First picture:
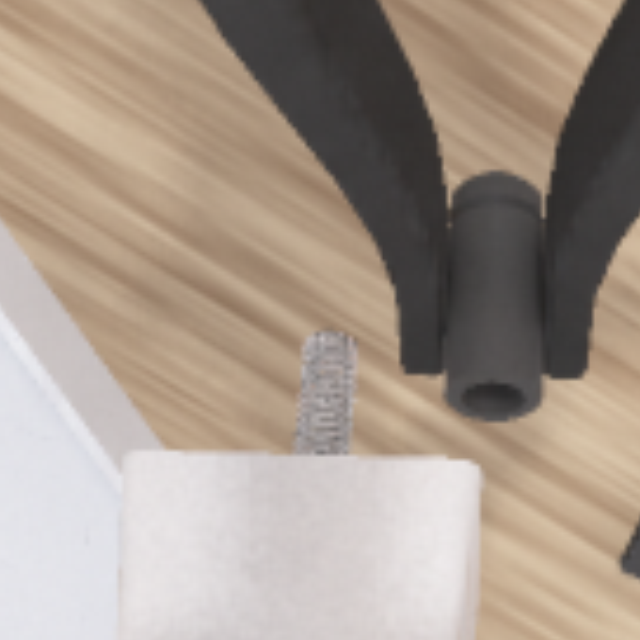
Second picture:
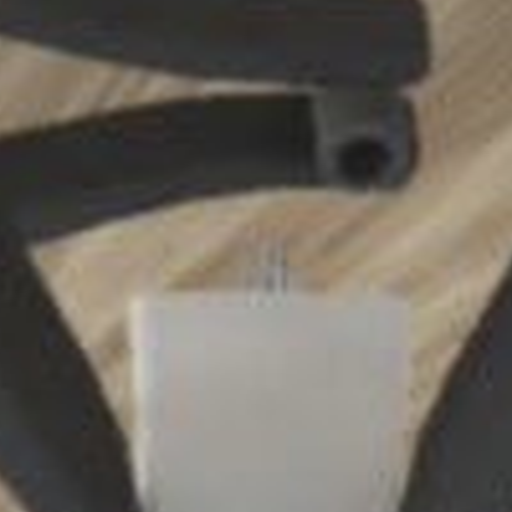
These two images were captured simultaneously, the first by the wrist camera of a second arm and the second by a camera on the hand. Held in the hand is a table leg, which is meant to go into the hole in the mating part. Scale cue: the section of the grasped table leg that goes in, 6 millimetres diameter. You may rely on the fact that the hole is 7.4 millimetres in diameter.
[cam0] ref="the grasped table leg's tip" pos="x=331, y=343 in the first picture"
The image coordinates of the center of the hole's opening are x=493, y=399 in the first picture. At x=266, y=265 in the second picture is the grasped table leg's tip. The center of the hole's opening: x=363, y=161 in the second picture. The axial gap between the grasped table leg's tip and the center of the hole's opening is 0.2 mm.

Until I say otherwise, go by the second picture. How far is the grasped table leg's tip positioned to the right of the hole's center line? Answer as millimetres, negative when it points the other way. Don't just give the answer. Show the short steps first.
Tip at x=266, y=265, hole at x=363, y=161
Gap along the axis ≈ 0.2 mm
Pushed straight in, it lands at x=266, y=264
Its miss has a component of 102.0 px to the left
Scale that way ≈ 7.85 px/mm
Offset = 102.0 / 7.85 = 13.0 mm
So: -13.0
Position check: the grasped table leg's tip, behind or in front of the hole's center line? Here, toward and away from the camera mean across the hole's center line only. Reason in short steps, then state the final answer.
The second picture: tip at x=266, y=265, hole at x=363, y=161
The first picture: tip at x=331, y=343, hole at x=493, y=399
Let g be the gap along the axis, d the offset away from the second picture's camera, and s the offset to the right in the second picture
s ≈ -13.0 mm
In the second picture it looks 12.2 mm out along the axis: 0.64 g + 0.76 d + 0.04 s = 12.2
In the first picture it looks -17.5 mm across the axis (right is positive): -1.0 d + 0.09 s = -17.5
Solving: g = 0.5 mm, d = 16.3 mm
So: Behind
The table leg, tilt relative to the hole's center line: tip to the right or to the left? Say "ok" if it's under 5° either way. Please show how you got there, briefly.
Tip at x=266, y=265
30 mm back along its center line: x=268, y=438
If it were straight, that would be at x=269, y=437
The difference has a component of 1.5 px to the left
At about 8.28 px/mm, that's 1.5 / 8.28 = 0.2 mm
Its back end leans asin(0.2 / 30) = 0° that way
So: ok
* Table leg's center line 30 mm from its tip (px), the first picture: x=307, y=610
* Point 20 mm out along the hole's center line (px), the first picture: x=490, y=565
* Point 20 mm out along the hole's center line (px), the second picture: x=372, y=273
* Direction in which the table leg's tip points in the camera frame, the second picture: [0.01, -0.79, 0.62]
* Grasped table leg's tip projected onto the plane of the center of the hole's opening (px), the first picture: x=331, y=342
